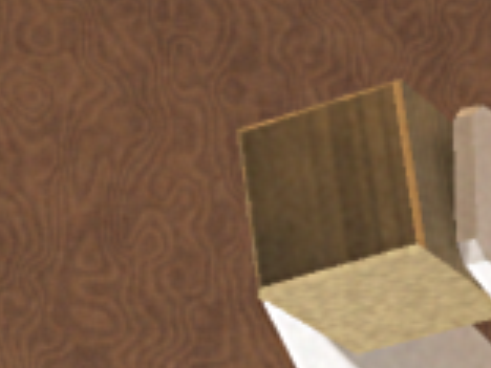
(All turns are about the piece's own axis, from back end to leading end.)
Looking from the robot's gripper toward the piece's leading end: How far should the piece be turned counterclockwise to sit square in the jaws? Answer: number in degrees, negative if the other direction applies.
4.6
